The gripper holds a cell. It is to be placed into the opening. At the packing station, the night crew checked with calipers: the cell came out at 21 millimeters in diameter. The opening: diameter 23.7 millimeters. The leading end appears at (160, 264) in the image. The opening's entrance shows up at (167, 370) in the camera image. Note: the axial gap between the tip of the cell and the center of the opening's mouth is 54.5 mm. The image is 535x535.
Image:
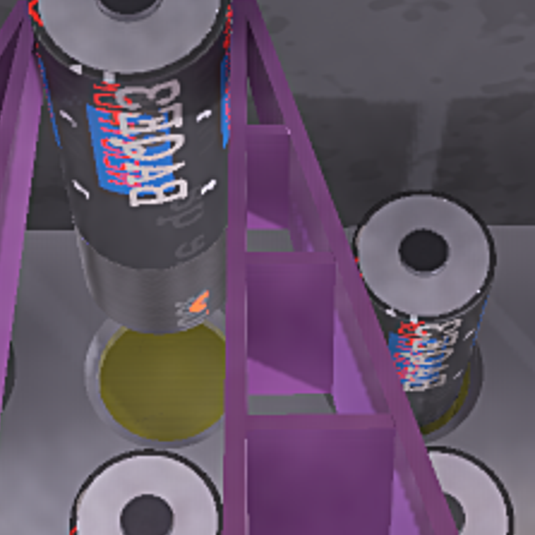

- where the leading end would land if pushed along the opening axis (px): (177, 396)
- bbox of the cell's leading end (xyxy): [85, 197, 235, 334]

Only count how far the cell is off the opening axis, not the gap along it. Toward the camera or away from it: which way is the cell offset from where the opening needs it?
Toward

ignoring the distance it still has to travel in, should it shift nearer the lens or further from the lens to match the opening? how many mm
further from the lens, 4.8 mm
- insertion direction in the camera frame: [0.00, 0.41, 0.91]
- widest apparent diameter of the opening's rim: 141 px
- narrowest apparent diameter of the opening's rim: 132 px
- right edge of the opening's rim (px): (237, 360)
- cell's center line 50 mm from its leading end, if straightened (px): (137, 88)
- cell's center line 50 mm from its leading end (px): (139, 88)
